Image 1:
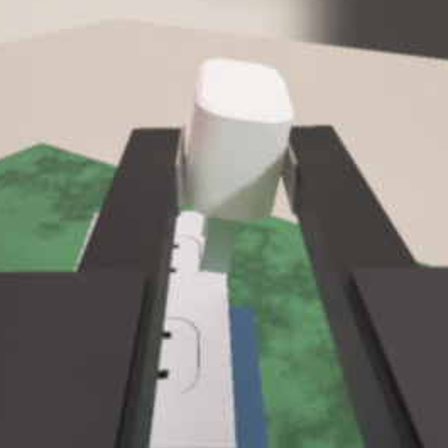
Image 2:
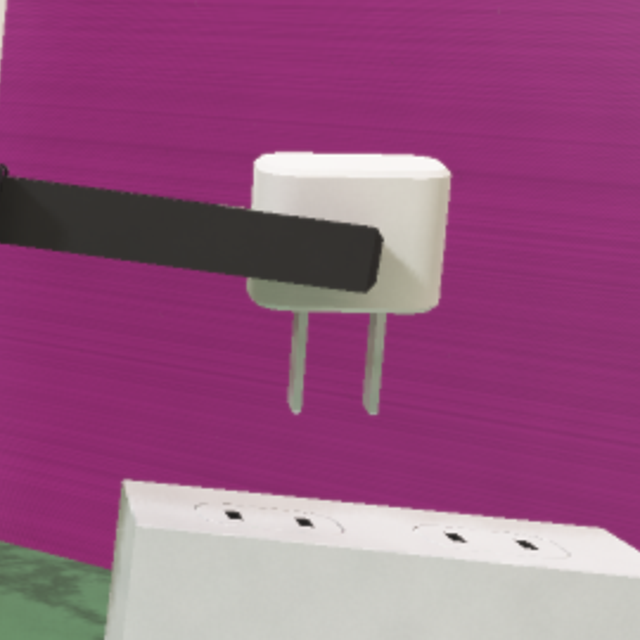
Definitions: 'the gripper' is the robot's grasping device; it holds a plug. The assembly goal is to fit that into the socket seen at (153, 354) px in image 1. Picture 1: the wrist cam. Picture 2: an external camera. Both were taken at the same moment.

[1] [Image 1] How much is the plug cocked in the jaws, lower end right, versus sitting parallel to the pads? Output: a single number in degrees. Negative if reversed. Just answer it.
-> -9
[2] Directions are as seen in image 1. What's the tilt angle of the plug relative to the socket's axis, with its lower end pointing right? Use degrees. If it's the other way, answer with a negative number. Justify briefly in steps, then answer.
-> Lower end at (214, 253)
30 mm back along its center line: (234, 136)
If it were straight, that would be at (212, 131)
The difference has a component of 21.4 px right
At about 4.7 px/mm, that's 21.4 / 4.7 = 4.6 mm
Its rear end leans asin(4.6 / 30) = 9° that way, so its lower end points left
Final answer: -9
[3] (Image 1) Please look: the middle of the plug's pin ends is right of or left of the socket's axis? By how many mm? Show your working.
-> Lower end at (214, 253), socket at (153, 354)
Gap along the axis ≈ 22.5 mm
Pushed straight in, it lands at (215, 335)
Its miss has a component of 62.2 px right
Scale that way ≈ 4.25 px/mm
Offset = 62.2 / 4.25 = 14.6 mm
Final answer: 14.6 mm right
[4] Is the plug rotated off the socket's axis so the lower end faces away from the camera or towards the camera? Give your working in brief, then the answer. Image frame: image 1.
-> Lower end at (214, 253)
30 mm back along its center line: (234, 136)
If it were straight, that would be at (212, 131)
The difference has a component of 4.6 px towards the camera
At about 1.74 px/mm, that's 4.6 / 1.74 = 2.6 mm
Its rear end leans asin(2.6 / 30) = 5° that way, so its lower end points away from the camera
Final answer: away
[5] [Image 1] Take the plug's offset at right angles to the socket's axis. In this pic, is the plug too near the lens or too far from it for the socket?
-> Too far
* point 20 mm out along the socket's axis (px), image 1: (149, 279)
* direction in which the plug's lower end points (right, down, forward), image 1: [-0.14, 0.92, 0.37]
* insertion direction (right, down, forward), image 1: [0.02, 0.95, 0.30]
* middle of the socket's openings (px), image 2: (268, 518)
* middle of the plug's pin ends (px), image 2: (331, 409)
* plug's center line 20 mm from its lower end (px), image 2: (341, 294)
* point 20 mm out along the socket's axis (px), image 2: (282, 409)
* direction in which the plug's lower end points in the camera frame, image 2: [-0.01, 0.95, 0.31]
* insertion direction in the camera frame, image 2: [-0.09, 0.98, 0.16]
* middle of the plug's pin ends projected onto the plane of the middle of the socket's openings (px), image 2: (314, 538)
